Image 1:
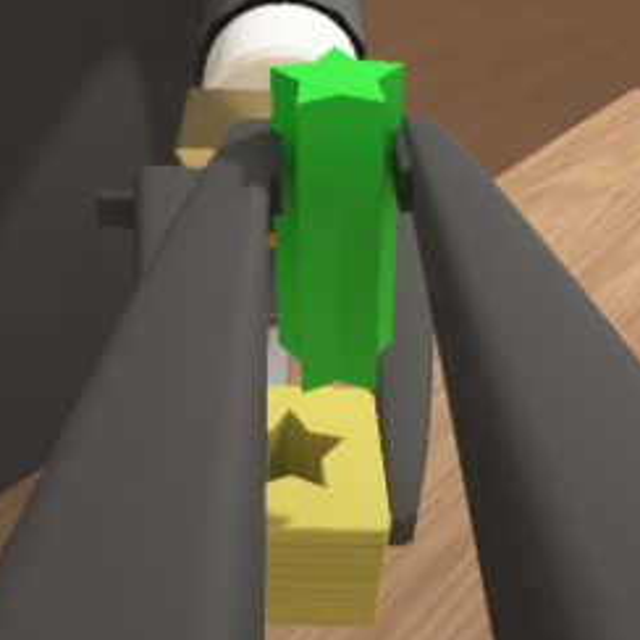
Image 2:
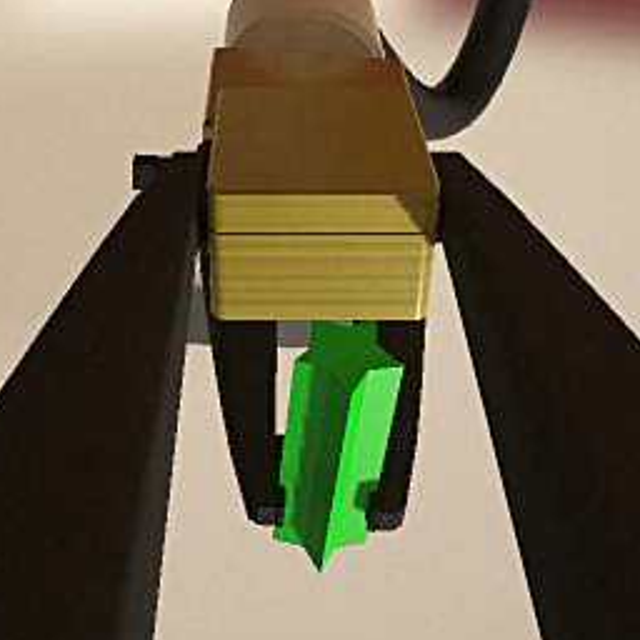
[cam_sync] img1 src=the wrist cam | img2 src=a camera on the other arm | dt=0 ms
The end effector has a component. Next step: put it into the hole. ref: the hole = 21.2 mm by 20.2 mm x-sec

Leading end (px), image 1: [335, 356]
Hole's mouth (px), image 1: [290, 450]
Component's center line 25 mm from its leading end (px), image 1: [336, 241]
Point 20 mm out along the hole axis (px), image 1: [296, 363]
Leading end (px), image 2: [347, 349]
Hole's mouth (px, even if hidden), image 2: [315, 253]
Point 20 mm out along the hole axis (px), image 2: [313, 342]
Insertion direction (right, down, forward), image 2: [0.00, -0.89, -0.45]
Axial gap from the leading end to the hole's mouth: 23.7 mm
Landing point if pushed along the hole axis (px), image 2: [352, 246]
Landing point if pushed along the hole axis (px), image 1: [326, 459]
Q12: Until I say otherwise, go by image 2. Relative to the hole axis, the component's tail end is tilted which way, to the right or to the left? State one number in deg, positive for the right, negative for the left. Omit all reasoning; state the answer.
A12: -5
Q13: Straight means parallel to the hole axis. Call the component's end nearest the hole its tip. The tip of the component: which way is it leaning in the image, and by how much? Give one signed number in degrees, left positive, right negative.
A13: -5°
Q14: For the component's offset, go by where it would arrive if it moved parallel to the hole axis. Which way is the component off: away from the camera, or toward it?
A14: away
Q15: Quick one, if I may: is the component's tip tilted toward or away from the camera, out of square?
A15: Toward
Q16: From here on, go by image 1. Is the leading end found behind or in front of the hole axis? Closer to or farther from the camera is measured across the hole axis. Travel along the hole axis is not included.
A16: In front
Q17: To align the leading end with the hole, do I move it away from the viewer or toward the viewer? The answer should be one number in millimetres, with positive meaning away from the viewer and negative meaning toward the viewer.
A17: 1.4
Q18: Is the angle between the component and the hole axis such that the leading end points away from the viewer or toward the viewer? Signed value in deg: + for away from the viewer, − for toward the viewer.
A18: 5
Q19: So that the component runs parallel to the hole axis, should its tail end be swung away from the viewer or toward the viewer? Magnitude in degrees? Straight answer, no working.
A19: 5° away
